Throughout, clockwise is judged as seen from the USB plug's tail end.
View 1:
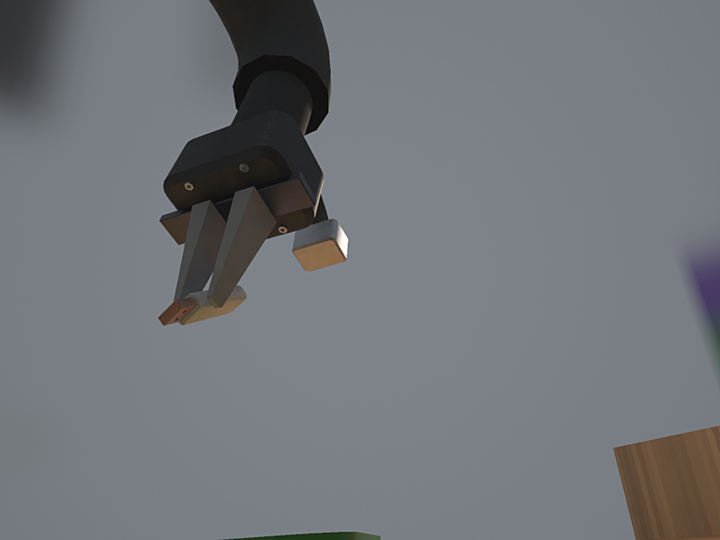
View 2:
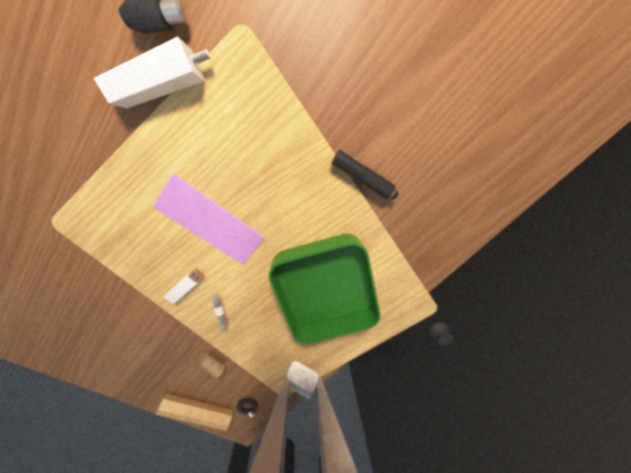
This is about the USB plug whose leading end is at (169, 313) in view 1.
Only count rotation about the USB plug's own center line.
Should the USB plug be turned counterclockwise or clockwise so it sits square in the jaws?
Counterclockwise
